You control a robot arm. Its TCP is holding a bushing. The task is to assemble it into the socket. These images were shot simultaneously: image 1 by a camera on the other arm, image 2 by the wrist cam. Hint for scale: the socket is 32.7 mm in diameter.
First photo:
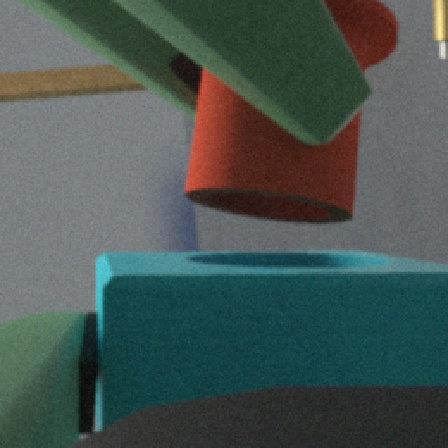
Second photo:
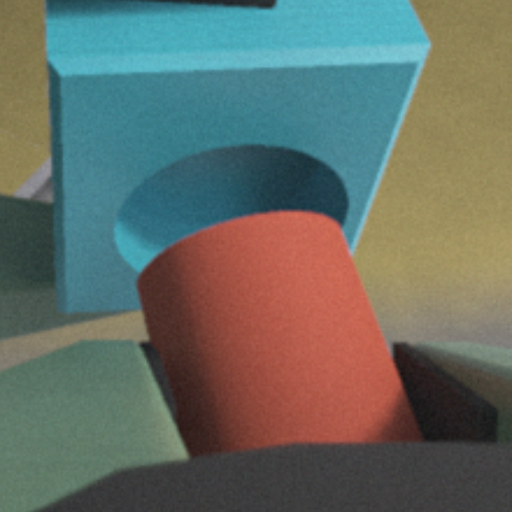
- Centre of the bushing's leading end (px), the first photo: (266, 207)
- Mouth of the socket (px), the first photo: (283, 259)
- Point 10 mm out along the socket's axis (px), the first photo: (281, 199)
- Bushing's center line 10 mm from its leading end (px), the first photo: (272, 149)
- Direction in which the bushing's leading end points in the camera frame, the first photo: [-0.17, 0.96, -0.24]
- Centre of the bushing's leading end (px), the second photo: (238, 264)
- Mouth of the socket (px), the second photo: (231, 223)
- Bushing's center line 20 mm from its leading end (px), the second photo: (287, 417)
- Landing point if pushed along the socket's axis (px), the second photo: (227, 211)
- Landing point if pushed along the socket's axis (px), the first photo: (267, 259)

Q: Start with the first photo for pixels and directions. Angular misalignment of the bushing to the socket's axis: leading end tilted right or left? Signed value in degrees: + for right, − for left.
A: -7.8

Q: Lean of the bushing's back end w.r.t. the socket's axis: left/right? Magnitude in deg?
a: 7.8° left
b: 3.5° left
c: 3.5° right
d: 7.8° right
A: d

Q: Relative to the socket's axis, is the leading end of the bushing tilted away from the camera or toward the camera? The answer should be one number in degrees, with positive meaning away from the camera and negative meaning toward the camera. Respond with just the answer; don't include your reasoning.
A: -10.2

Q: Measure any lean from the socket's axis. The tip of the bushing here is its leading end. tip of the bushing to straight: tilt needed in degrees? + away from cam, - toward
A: +10.2°

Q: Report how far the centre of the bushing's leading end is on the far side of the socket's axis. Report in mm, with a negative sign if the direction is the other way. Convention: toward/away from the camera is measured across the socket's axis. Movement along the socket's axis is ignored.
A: -1.6

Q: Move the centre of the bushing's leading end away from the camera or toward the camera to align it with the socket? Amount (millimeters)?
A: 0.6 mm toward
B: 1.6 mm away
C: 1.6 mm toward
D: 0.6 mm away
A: B
